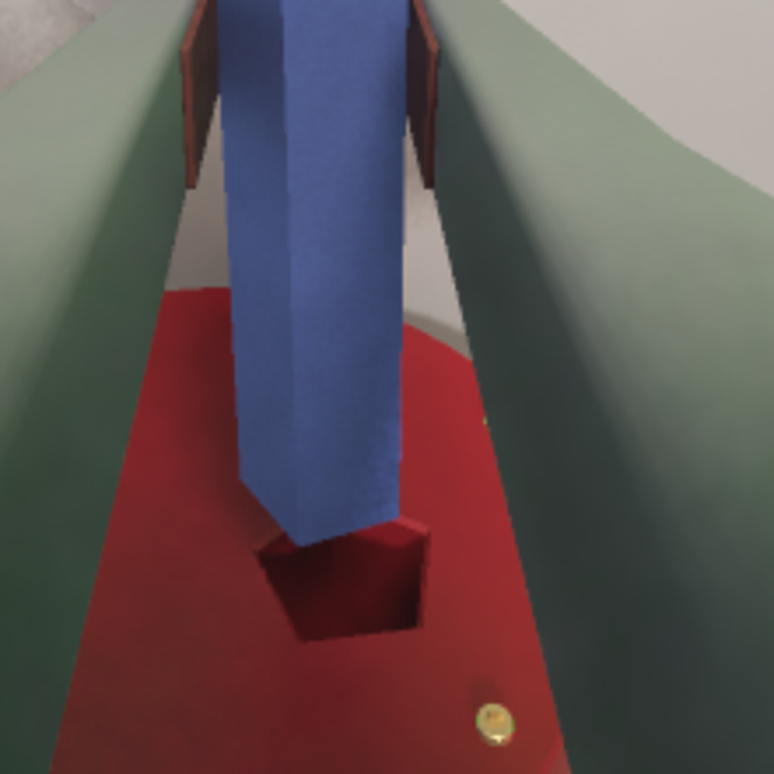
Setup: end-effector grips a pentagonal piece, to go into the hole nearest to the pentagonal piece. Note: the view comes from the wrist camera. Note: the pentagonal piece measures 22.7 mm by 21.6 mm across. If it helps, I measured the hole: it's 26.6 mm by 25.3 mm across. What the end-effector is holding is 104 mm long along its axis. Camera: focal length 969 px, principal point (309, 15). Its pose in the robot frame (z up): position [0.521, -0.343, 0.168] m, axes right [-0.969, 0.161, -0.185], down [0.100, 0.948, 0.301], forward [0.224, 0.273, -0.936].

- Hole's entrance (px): (346, 562)
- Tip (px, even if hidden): (325, 484)
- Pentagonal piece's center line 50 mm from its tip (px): (320, 167)
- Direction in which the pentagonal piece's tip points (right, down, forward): [0.02, 0.94, 0.34]
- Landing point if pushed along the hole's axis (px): (325, 589)
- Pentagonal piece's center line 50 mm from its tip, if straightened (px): (327, 161)
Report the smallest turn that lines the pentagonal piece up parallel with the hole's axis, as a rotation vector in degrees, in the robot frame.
[2, 0, -1]
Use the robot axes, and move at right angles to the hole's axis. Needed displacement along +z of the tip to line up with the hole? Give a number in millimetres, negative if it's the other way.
-5.2
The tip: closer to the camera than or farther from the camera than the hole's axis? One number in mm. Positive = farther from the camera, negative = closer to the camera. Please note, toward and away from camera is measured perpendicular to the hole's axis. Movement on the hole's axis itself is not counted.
-4.8
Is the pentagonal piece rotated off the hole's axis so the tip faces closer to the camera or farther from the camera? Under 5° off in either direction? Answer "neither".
neither
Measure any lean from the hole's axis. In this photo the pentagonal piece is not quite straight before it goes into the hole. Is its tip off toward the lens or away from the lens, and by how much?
Away from the lens, 1.9°
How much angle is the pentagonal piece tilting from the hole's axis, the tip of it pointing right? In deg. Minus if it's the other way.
+1.0
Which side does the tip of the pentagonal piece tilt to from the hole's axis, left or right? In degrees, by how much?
Right, 1.0°
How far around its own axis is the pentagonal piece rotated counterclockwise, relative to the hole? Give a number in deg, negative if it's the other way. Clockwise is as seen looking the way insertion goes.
+10.7
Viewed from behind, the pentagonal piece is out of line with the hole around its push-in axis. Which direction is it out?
Counterclockwise
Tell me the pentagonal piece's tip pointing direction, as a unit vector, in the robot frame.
[0.15, 0.99, -0.04]
